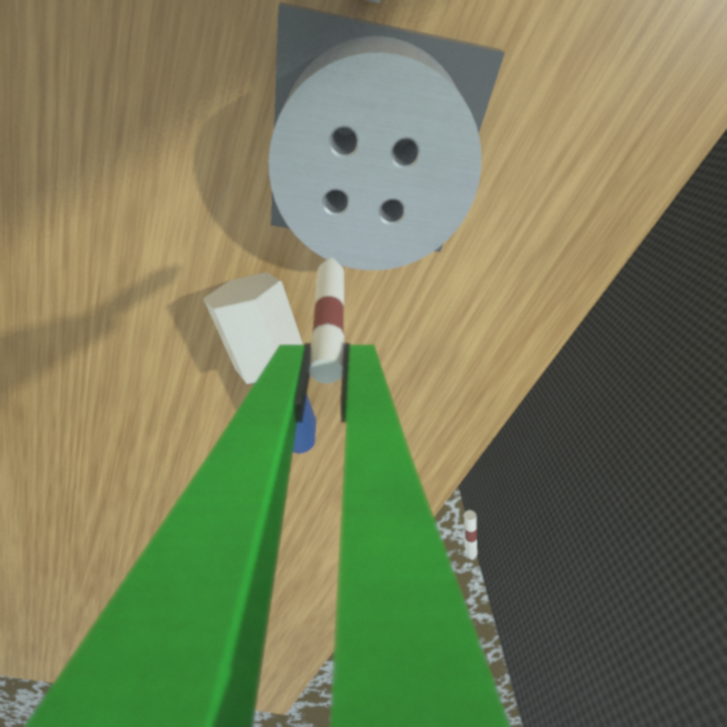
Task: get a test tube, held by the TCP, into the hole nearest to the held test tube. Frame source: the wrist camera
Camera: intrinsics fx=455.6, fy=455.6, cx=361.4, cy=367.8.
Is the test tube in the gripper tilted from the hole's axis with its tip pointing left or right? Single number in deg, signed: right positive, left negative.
-2

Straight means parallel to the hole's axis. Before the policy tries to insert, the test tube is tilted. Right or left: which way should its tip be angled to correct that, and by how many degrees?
Right, 2 degrees

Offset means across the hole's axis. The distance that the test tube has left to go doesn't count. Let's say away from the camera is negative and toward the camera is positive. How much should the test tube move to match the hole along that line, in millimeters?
+2.2 mm
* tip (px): [331, 260]
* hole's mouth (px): [336, 202]
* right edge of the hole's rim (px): [348, 204]
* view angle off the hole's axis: 24°
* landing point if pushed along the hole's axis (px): [336, 207]
